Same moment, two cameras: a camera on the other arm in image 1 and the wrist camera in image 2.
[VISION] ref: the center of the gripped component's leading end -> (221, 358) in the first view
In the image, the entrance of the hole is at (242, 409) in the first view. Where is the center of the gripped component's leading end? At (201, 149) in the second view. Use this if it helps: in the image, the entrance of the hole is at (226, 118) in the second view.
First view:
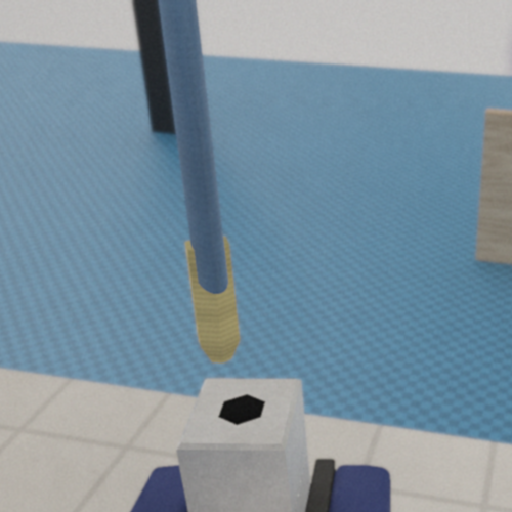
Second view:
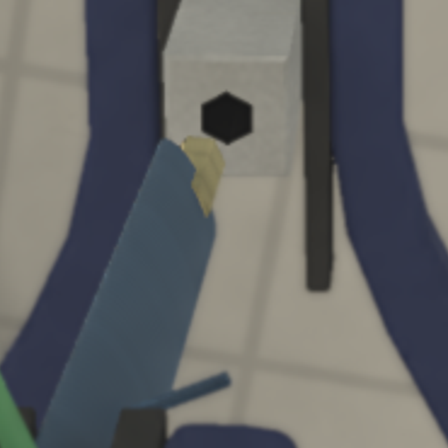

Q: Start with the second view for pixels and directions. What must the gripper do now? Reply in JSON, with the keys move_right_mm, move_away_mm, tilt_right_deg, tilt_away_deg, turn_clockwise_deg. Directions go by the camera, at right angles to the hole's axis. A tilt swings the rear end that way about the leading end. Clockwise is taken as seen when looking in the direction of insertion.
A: {"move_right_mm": 1.3, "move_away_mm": -0.2, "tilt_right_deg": 2, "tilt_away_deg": 5, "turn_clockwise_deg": 23}
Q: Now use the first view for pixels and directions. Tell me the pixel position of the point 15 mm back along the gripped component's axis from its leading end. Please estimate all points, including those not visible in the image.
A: (201, 201)
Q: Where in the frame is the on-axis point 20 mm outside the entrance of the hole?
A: (215, 217)
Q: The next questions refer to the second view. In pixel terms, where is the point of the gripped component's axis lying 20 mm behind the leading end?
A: (163, 260)
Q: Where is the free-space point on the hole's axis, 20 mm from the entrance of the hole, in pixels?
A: (197, 244)
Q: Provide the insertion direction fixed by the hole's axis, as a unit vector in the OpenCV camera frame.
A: [0.01, -0.30, 0.95]
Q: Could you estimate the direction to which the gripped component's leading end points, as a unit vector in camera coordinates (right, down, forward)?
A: [0.01, -0.21, 0.98]
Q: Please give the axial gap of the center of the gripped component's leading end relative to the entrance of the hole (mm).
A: 6
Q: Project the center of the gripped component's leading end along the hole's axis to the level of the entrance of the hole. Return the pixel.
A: (210, 117)
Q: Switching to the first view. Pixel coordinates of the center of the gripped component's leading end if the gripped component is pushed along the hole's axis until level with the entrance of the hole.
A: (228, 408)
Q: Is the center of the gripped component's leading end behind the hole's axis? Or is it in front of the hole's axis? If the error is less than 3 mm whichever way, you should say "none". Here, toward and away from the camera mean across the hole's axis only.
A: none
